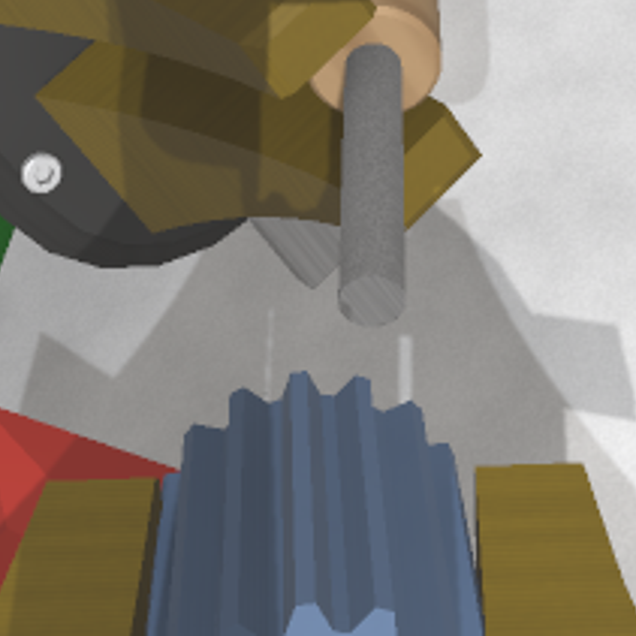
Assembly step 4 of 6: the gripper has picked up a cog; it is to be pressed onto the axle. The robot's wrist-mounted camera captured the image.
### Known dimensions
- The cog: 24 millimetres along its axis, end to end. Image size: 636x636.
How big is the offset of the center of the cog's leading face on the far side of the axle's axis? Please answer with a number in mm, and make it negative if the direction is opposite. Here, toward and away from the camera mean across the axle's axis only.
-0.2

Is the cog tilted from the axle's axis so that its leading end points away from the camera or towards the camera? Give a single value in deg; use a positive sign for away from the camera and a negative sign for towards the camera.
15

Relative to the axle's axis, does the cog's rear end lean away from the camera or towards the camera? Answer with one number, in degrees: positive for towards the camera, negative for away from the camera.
15

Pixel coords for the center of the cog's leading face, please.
(311, 506)

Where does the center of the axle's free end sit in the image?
(372, 301)

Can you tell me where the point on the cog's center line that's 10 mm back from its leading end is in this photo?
(315, 601)

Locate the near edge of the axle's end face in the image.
(372, 275)

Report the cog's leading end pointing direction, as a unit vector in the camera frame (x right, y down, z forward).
[-0.09, -0.26, 0.96]

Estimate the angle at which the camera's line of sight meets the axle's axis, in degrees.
42 degrees

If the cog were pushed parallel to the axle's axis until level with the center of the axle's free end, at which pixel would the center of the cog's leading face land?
(320, 299)

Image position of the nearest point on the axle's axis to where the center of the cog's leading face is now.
(370, 509)

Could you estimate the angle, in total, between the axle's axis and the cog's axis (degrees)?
15 degrees
